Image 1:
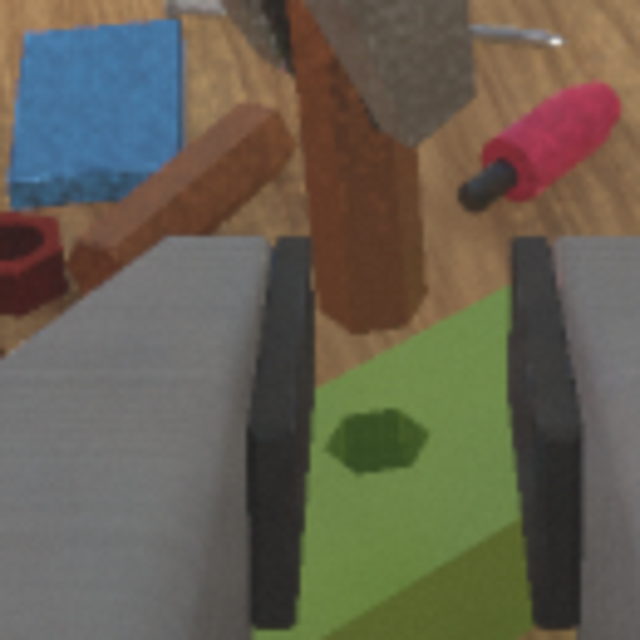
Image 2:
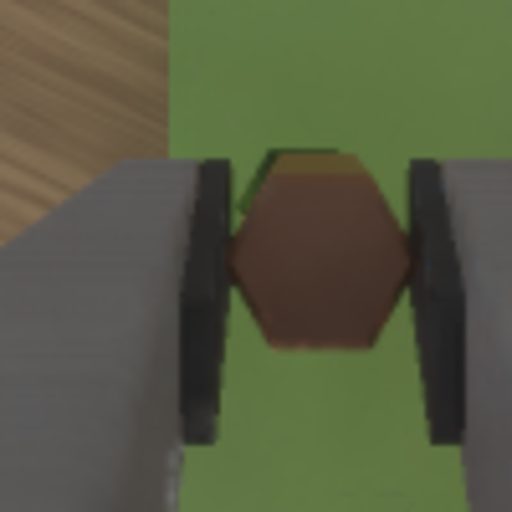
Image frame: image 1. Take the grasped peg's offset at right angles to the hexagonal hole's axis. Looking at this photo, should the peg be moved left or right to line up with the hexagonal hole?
It should be moved left.
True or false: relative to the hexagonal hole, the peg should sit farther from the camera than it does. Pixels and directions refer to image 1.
True
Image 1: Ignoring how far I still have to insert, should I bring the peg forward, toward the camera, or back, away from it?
I should bring it back.
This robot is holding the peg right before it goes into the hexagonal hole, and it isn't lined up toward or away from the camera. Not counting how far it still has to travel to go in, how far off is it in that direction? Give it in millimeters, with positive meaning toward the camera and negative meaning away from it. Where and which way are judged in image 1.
+1 mm
